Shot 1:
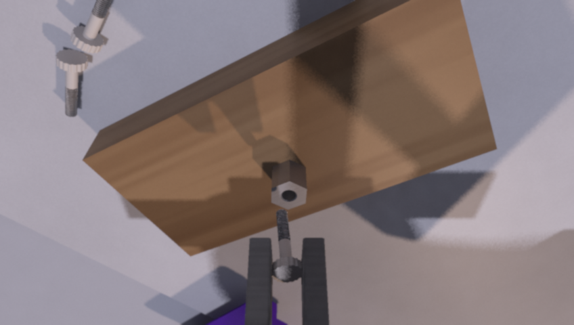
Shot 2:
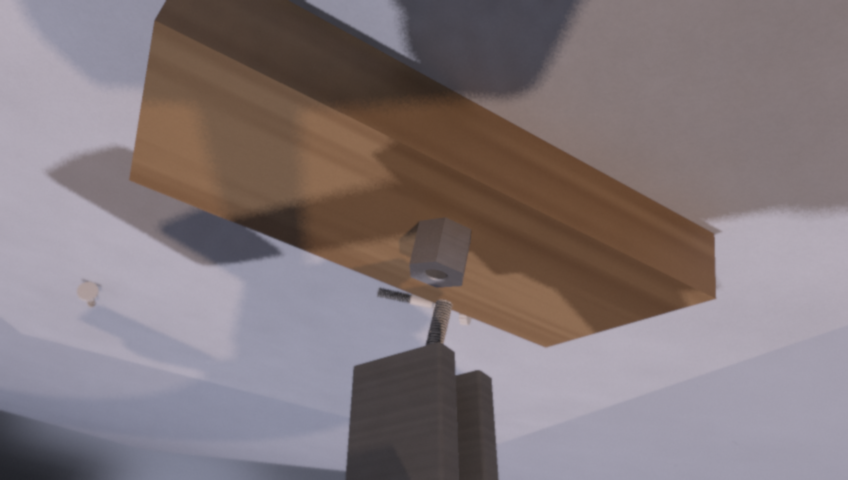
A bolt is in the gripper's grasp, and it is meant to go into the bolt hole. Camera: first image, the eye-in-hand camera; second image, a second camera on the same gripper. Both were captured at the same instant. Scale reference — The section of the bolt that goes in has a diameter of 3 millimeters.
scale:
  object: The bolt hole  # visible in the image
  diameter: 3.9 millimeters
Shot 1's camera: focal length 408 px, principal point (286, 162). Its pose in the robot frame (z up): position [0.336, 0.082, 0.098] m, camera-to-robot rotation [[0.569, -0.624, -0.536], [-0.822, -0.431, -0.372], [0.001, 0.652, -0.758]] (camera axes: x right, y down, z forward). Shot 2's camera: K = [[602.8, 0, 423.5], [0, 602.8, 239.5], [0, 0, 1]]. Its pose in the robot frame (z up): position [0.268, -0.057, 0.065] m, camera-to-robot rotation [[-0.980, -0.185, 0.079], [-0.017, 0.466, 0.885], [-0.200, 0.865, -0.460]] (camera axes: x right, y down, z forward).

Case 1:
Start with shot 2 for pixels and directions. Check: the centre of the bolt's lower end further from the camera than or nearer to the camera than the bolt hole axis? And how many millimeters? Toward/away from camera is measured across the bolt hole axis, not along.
further, 0.6 mm
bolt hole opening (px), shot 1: (288, 195)
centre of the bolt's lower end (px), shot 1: (281, 212)
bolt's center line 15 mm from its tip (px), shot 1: (286, 262)
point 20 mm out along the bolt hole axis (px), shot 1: (289, 258)
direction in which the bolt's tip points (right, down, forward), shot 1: [-0.08, -0.67, 0.74]
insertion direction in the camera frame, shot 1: [0.00, -0.65, 0.76]
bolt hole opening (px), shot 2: (436, 275)
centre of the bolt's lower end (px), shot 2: (444, 303)
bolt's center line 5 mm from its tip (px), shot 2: (437, 329)
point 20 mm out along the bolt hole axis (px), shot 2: (411, 388)
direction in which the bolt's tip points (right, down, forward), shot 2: [0.23, -0.82, 0.53]
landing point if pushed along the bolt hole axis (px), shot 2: (449, 279)
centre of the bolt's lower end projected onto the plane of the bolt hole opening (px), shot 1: (281, 199)
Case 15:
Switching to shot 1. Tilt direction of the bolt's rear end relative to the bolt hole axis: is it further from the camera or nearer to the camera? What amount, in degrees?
further, 1°
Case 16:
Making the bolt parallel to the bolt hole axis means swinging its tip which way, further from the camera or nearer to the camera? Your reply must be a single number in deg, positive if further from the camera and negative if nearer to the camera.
1
